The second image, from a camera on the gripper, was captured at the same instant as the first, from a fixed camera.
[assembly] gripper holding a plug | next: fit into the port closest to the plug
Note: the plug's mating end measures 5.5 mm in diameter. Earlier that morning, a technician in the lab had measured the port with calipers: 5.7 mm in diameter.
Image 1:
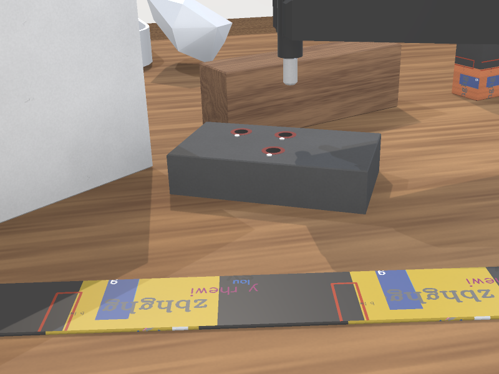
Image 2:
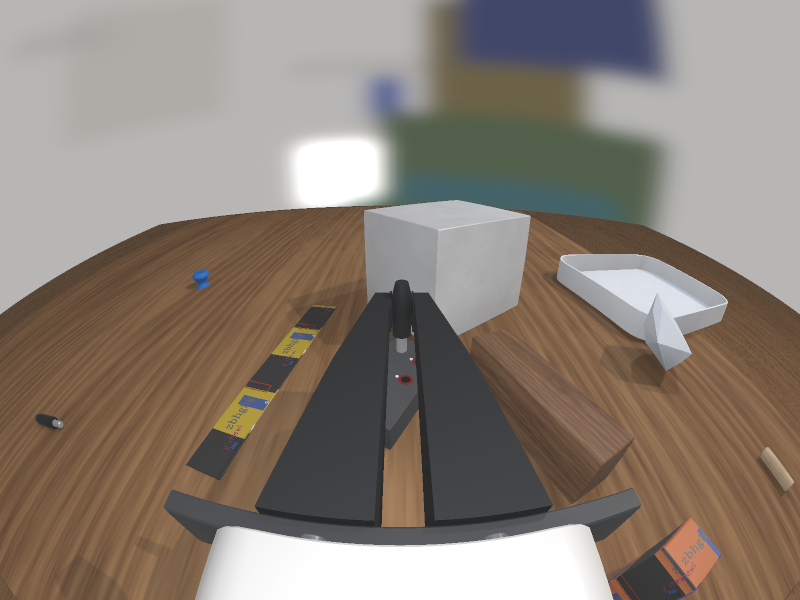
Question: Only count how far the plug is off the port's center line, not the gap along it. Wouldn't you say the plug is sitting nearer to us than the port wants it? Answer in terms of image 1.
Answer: Yes

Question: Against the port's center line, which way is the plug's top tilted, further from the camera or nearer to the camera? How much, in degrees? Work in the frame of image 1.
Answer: 0°

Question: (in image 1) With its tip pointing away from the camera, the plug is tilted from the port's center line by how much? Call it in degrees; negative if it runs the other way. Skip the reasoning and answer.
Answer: 0
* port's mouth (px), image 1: x=285, y=134
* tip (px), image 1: x=290, y=84
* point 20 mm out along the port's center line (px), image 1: x=285, y=86
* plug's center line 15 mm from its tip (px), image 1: x=290, y=45
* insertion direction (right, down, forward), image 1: [0.03, 0.92, 0.40]
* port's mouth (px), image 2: x=405, y=379
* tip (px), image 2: x=401, y=351
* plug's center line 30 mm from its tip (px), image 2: x=401, y=300
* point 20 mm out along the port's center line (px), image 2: x=406, y=351
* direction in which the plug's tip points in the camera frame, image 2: [0.00, 0.90, 0.44]
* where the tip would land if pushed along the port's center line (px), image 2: x=401, y=381
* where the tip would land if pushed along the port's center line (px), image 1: x=290, y=136
